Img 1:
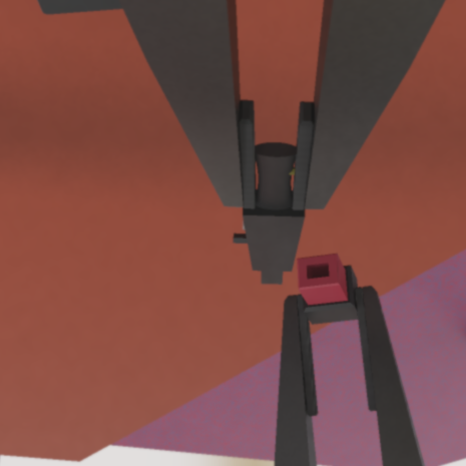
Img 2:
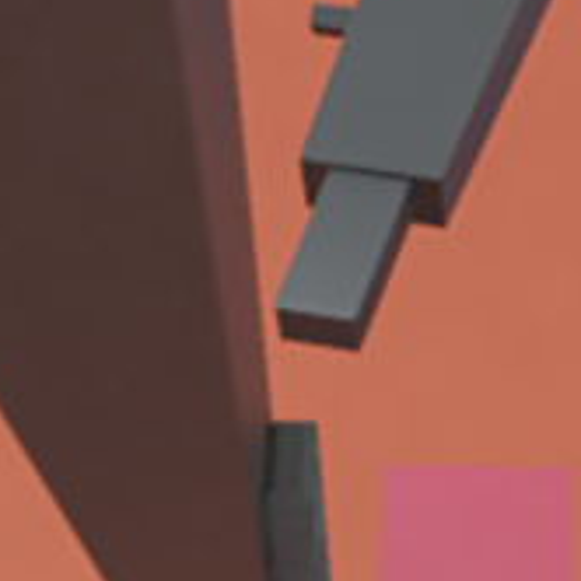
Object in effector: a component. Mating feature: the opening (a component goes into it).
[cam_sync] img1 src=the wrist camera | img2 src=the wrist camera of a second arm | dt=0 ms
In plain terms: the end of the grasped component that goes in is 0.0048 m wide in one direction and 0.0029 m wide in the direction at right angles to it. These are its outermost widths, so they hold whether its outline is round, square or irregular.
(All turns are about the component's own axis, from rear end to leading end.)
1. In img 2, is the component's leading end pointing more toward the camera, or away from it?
toward
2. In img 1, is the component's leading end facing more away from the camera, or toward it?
away
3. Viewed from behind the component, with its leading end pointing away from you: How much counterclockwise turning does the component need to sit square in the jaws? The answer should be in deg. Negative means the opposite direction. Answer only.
0
